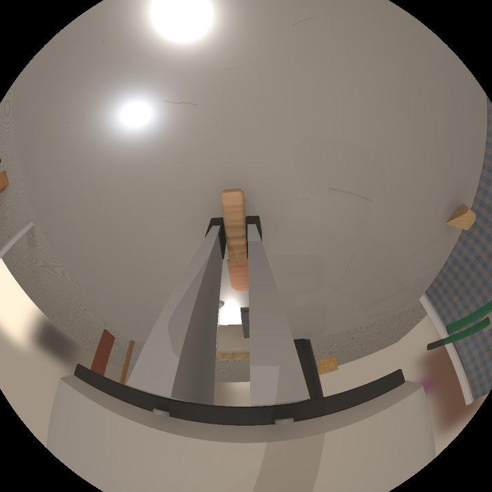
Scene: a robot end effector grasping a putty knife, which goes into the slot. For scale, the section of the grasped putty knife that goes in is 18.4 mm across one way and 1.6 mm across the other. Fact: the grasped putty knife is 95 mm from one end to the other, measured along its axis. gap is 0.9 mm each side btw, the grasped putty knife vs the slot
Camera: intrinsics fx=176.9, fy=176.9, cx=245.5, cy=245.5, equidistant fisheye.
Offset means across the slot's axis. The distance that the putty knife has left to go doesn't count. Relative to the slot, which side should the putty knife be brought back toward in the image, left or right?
Right

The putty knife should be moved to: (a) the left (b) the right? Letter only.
b

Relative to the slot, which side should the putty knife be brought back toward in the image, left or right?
Right

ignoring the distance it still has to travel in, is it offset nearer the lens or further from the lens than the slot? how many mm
further from the lens, 9.2 mm

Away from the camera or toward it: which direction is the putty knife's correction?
Toward the camera.
